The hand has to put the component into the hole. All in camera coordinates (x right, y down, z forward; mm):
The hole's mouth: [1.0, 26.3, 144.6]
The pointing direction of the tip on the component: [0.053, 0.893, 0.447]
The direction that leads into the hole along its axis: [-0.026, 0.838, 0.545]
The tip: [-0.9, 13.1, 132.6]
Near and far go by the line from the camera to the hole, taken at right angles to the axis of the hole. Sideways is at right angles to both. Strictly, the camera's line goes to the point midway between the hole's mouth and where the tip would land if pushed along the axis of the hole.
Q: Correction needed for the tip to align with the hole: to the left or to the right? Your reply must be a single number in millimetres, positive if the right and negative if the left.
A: 2.3

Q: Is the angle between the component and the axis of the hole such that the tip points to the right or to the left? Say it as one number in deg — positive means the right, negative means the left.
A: 5

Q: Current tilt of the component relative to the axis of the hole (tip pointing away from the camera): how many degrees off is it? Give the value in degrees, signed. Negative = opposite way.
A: -6

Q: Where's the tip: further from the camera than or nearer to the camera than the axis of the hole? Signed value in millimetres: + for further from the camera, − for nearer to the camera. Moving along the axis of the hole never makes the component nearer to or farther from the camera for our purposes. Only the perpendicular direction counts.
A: -2.9
